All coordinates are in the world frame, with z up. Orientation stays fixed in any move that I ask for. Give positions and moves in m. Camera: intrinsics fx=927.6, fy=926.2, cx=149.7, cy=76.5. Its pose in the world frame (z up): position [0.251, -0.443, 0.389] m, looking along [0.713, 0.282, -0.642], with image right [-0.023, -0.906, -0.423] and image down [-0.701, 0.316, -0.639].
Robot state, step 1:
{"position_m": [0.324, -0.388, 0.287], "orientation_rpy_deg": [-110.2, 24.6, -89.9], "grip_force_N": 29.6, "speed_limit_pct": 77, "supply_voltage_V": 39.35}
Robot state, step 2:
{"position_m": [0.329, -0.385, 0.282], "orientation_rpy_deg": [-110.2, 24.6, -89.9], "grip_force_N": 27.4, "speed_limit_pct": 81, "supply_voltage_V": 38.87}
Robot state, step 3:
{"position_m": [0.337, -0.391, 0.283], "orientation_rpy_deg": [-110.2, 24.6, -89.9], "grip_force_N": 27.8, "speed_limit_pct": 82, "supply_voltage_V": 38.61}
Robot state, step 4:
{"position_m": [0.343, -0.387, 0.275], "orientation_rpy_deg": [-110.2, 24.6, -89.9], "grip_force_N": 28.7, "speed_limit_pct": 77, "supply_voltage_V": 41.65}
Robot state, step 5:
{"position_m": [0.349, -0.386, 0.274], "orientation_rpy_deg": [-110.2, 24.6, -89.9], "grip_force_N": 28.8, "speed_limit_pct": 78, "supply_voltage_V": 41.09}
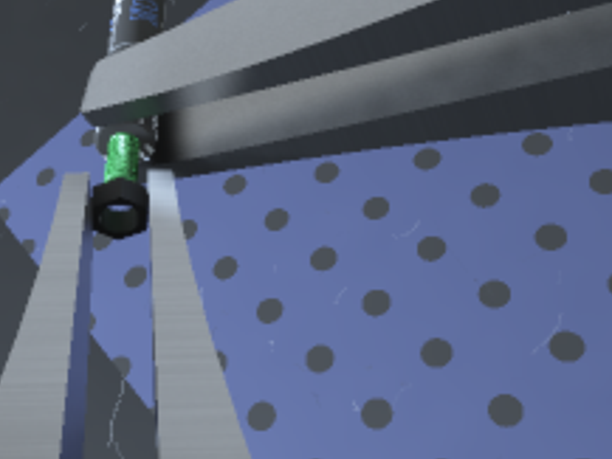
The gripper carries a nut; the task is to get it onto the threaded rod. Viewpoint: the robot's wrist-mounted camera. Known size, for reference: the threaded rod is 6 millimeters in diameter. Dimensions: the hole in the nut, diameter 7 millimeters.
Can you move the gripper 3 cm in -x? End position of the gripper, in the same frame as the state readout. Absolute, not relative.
[0.319, -0.386, 0.274]

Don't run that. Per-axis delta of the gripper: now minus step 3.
[0.012, 0.005, -0.009]

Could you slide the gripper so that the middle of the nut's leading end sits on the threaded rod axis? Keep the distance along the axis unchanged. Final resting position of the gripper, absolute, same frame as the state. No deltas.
[0.349, -0.386, 0.274]
